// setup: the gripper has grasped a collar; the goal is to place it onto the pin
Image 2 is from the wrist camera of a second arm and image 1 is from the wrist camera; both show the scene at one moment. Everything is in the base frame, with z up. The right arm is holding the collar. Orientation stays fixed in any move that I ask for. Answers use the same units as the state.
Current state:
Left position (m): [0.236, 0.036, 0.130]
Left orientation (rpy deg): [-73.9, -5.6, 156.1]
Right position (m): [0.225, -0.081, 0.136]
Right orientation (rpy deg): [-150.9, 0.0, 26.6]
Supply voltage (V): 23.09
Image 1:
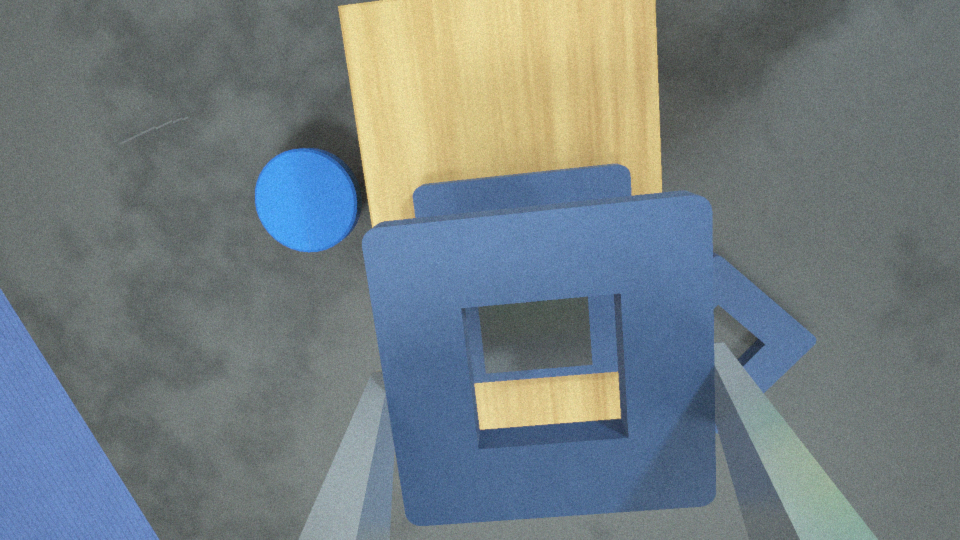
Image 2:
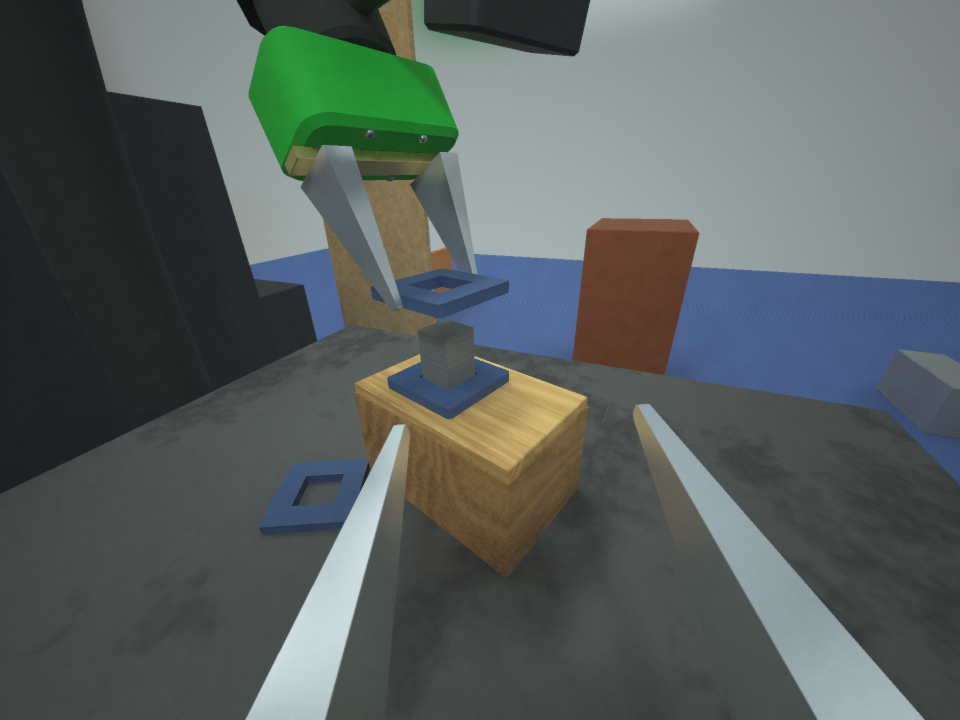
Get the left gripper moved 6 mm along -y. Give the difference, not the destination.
[0.000, -0.006, 0.000]
